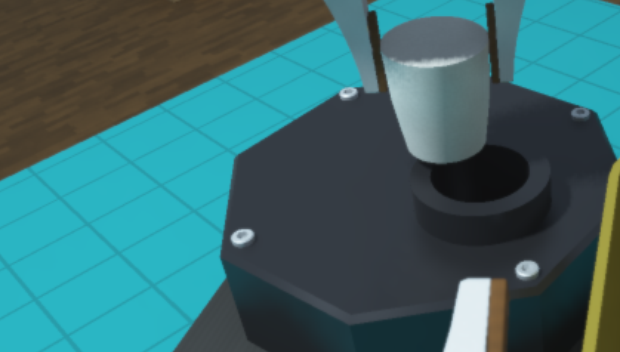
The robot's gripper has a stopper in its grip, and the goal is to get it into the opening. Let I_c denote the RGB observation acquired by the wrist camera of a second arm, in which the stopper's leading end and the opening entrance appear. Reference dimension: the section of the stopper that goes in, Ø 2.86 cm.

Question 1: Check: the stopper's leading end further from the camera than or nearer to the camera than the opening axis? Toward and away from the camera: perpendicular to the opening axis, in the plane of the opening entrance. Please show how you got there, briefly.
Leading end at (446, 140), opening at (480, 172)
Gap along the axis ≈ 4.3 mm
Pushed straight in, it lands at (448, 152)
Its miss has a component of 23.1 px further from the camera
Scale that way ≈ 1.9 px/mm
Offset = 23.1 / 1.9 = 12.2 mm
Final answer: Further

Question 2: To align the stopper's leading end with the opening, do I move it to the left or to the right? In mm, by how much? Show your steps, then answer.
Leading end at (446, 140), opening at (480, 172)
Gap along the axis ≈ 4.3 mm
Pushed straight in, it lands at (448, 152)
Its miss has a component of 29.7 px to the left
Scale that way ≈ 3.35 px/mm
Offset = 29.7 / 3.35 = 8.9 mm
Final answer: Right, 8.9 mm

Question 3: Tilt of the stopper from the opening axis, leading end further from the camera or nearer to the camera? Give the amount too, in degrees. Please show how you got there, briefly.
Leading end at (446, 140)
30 mm back along its center line: (436, 52)
If it were straight, that would be at (436, 52)
The difference has a component of 0.0 px further from the camera
At about 1.68 px/mm, that's 0.0 / 1.68 = 0.0 mm
Its rear end leans asin(0.0 / 30) = 0° that way
Final answer: 0°

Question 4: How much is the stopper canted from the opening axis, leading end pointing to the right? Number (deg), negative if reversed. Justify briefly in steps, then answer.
Leading end at (446, 140)
30 mm back along its center line: (436, 52)
If it were straight, that would be at (436, 52)
The difference has a component of 0.0 px to the right
At about 3.58 px/mm, that's 0.0 / 3.58 = 0.0 mm
Its rear end leans asin(0.0 / 30) = 0° that way
Final answer: 0
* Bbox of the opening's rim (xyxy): [430, 144, 529, 202]
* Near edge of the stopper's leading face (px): (448, 162)
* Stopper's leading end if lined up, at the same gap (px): (479, 160)
